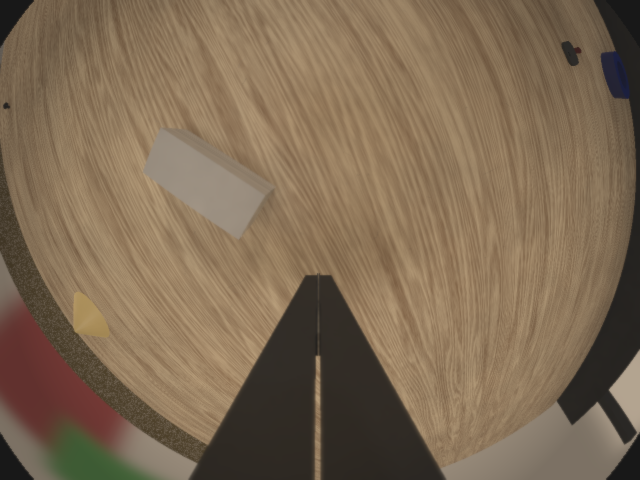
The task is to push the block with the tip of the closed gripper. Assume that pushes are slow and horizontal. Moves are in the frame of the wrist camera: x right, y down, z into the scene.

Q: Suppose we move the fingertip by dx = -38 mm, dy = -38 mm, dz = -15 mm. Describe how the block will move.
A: It slides along with almost no turn.

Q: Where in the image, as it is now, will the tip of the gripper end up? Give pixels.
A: [234, 205]

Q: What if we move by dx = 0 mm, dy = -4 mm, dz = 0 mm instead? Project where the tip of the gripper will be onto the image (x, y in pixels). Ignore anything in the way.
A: [318, 275]

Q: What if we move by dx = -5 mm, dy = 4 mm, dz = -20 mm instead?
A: [305, 302]

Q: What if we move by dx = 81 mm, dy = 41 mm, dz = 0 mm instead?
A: [450, 343]
